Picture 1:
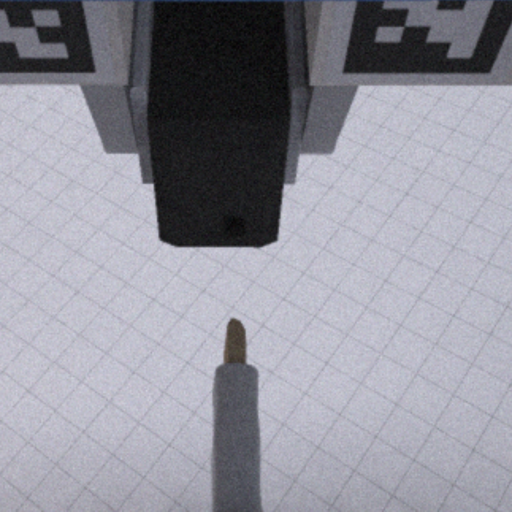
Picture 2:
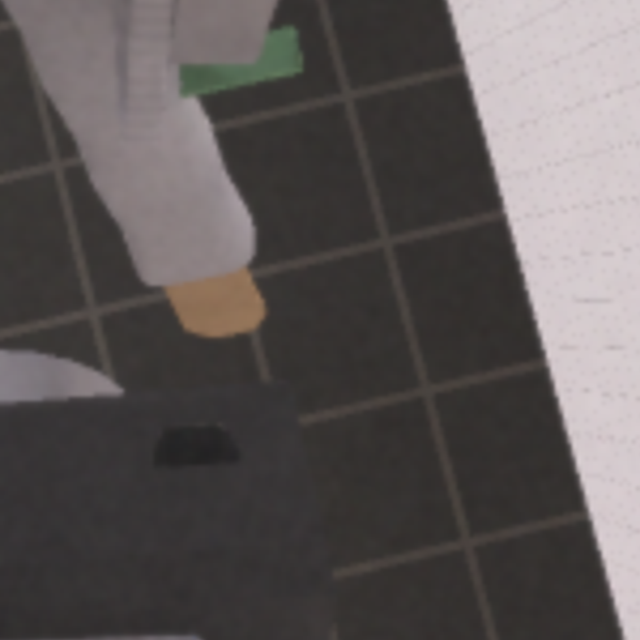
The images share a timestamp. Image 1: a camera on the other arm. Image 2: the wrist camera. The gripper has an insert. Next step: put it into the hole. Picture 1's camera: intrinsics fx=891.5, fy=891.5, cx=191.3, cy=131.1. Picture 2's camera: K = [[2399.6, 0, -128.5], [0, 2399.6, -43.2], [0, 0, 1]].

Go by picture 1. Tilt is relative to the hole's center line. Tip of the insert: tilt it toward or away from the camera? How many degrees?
Toward, 17.7°
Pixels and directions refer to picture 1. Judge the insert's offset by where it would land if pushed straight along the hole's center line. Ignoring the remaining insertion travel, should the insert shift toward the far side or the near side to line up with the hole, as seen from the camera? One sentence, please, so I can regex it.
It should shift toward the near side.
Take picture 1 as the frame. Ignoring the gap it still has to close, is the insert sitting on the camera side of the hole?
No
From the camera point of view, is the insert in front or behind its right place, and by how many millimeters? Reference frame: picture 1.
Behind, 1.6 mm
